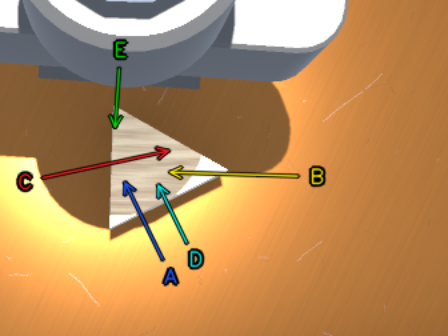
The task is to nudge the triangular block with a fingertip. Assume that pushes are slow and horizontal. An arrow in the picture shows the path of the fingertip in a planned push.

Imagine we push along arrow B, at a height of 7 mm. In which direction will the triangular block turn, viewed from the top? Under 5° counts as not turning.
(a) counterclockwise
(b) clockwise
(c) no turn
c
